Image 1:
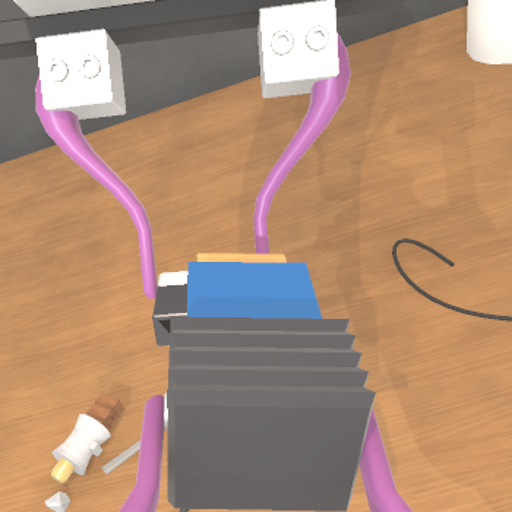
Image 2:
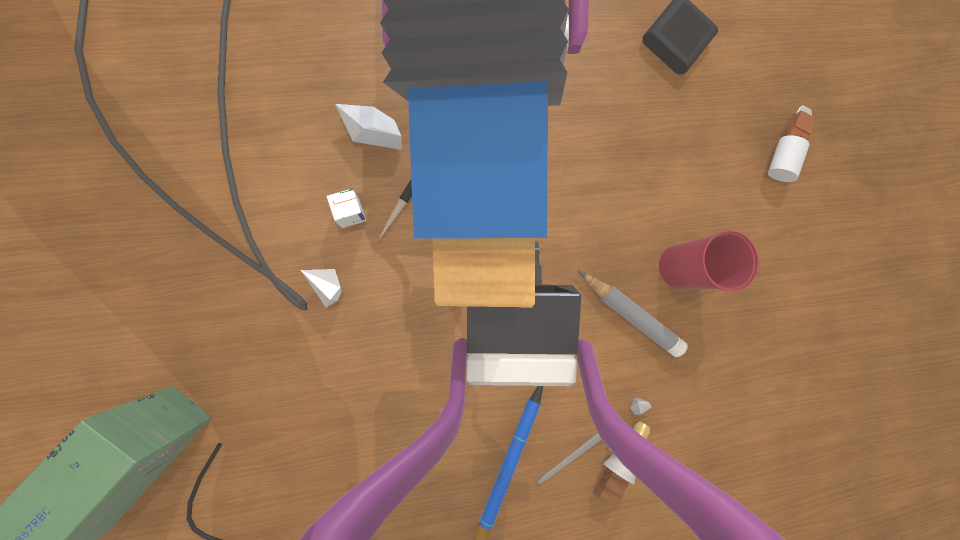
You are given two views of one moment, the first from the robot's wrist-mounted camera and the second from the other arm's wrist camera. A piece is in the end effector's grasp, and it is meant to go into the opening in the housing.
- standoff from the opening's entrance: 1 mm
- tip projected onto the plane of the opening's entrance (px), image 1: (239, 257)
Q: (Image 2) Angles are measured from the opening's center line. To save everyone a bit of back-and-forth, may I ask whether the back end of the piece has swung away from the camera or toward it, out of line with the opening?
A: Away
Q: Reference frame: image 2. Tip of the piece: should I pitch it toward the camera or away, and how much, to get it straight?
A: Away, 3°
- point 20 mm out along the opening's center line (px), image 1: (206, 377)
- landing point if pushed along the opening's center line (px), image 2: (485, 311)
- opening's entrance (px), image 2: (522, 288)
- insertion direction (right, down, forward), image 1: [0.05, -0.52, 0.85]
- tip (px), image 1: (240, 260)
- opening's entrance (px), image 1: (207, 327)
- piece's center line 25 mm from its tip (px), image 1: (248, 324)
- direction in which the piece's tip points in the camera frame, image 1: [0.02, -0.56, 0.83]
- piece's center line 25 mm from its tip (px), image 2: (483, 176)
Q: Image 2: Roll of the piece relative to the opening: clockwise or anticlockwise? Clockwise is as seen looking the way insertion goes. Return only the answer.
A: clockwise
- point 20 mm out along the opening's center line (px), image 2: (525, 204)
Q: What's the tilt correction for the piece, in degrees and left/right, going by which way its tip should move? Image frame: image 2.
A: 2° left
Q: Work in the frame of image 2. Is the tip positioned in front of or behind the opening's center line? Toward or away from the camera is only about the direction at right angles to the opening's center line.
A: in front
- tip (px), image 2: (485, 304)
